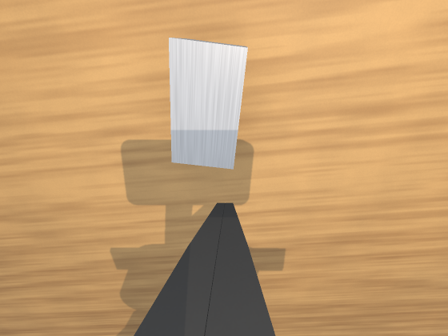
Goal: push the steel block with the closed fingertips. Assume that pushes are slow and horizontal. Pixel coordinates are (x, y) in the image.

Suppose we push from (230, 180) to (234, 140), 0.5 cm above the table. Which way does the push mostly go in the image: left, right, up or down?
up

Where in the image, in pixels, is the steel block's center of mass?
(209, 103)

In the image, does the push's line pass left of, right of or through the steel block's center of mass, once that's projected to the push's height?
Right of it

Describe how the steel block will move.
It slides, and turns counterclockwise by about 10° (seen from above).
